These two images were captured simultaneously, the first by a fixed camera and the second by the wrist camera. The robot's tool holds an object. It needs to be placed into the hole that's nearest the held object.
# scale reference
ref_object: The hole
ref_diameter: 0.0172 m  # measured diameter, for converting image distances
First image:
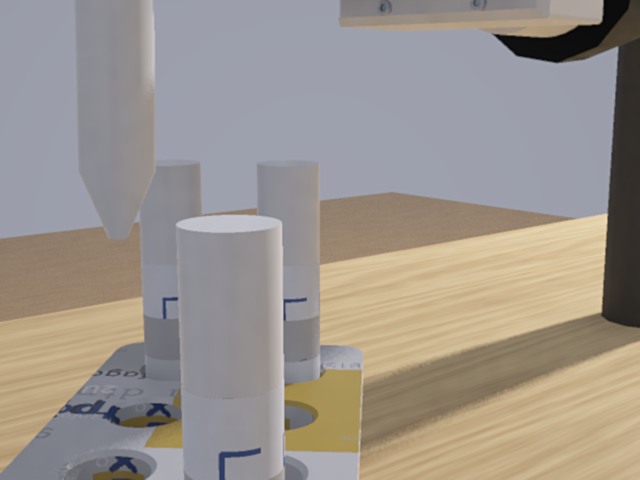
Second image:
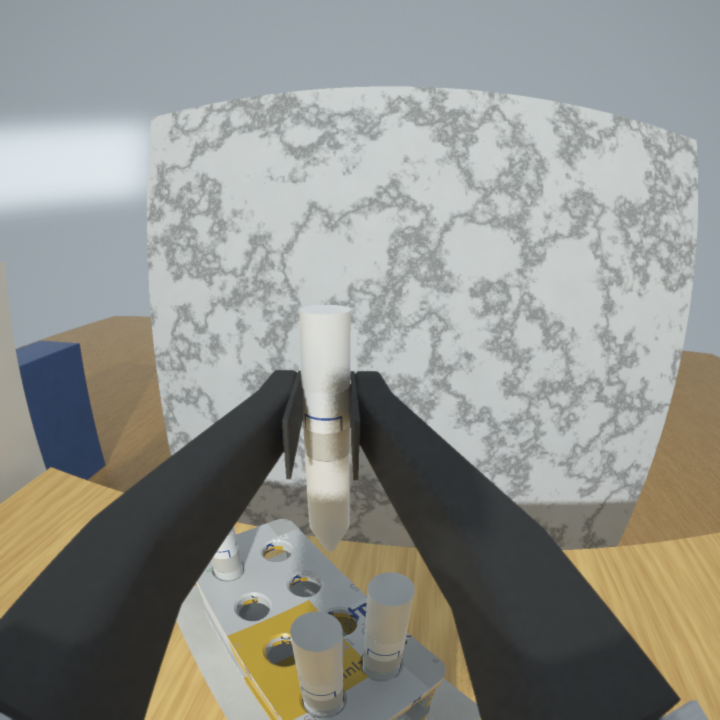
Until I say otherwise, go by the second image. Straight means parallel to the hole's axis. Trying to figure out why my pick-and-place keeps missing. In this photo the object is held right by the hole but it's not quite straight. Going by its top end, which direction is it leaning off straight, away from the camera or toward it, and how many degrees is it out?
Toward the camera, 2°
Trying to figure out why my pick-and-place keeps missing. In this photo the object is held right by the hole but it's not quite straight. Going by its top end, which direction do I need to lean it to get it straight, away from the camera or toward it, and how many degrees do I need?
Away from the camera, 2°
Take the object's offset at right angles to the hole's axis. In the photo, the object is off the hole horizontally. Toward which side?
The left side
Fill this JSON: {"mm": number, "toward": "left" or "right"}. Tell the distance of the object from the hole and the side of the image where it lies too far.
{"mm": 3.5, "toward": "left"}
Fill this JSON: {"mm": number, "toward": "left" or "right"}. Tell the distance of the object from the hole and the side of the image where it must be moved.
{"mm": 3.5, "toward": "right"}
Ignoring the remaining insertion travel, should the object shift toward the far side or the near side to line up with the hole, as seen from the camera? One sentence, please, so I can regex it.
It should shift toward the near side.
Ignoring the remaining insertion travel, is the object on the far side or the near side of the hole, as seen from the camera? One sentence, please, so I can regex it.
It is on the far side.
